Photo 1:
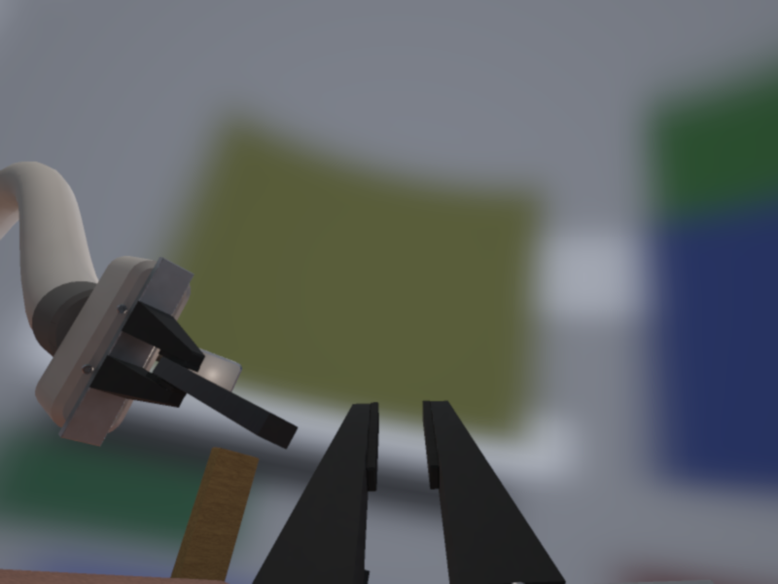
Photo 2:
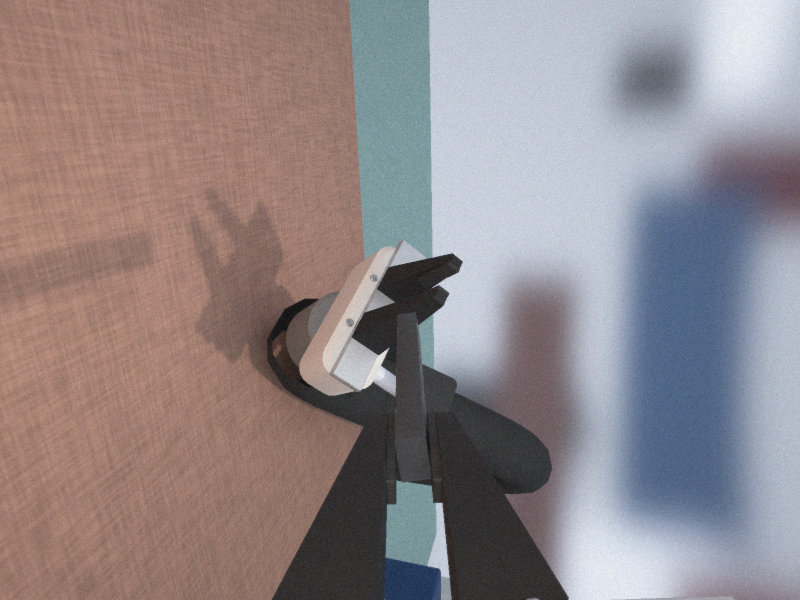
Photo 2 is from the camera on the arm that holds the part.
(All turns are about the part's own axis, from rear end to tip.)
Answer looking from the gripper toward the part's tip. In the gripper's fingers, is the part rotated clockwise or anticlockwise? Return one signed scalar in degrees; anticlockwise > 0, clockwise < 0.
6

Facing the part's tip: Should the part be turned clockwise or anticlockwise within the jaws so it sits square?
anticlockwise

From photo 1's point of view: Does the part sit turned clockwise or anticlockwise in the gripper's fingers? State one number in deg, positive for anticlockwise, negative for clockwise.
-6
